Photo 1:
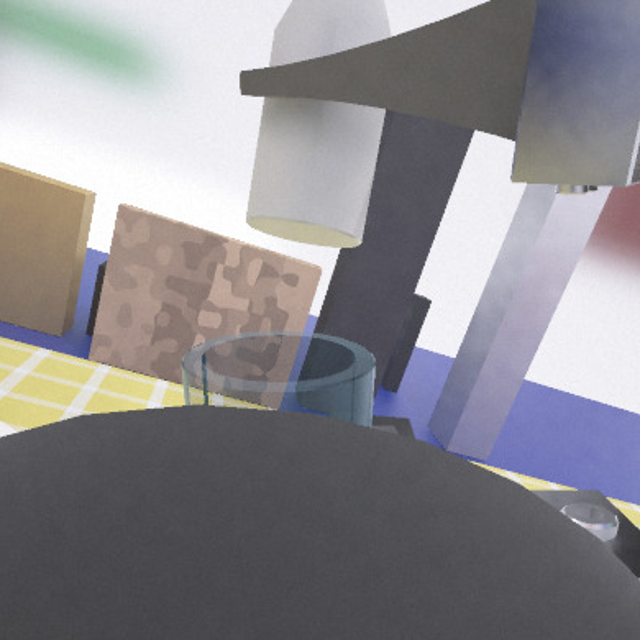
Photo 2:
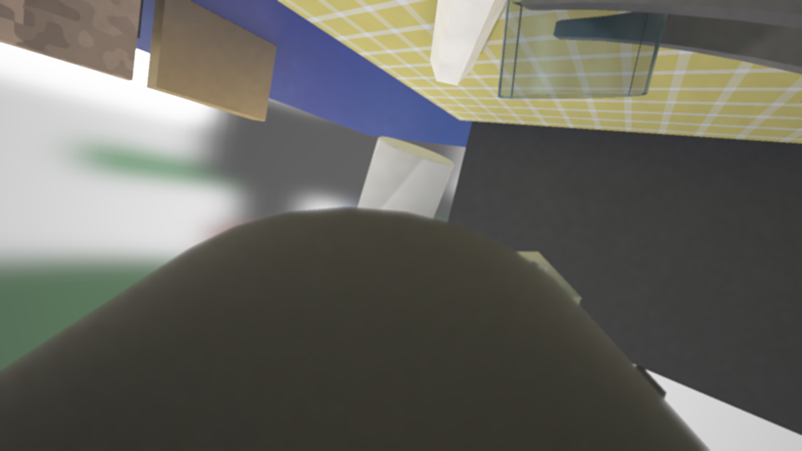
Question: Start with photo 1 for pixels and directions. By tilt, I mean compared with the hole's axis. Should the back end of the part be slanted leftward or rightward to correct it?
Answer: It should be slanted leftward.
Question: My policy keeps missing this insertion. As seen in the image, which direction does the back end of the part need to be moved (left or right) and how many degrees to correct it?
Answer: Left, 10 degrees
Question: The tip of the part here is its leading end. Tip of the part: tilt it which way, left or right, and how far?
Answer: 10° to the right
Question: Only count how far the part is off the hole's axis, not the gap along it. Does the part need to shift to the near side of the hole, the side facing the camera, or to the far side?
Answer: near
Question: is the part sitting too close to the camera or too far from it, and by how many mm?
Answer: too far from the camera, 42.4 mm
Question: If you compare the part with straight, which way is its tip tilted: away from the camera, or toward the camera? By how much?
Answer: Toward the camera, 16 degrees
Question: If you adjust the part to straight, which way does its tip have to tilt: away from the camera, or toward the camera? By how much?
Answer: Away from the camera, 16 degrees
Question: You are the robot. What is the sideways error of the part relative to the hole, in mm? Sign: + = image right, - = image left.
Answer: +4.9 mm
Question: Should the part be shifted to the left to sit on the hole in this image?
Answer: Yes
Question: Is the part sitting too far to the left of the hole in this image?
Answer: No
